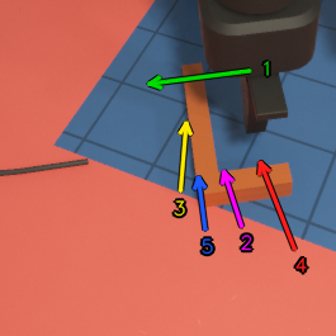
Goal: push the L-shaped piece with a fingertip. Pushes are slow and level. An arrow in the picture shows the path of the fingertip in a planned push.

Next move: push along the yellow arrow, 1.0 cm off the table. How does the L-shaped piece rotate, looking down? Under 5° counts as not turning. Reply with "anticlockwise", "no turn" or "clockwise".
no turn
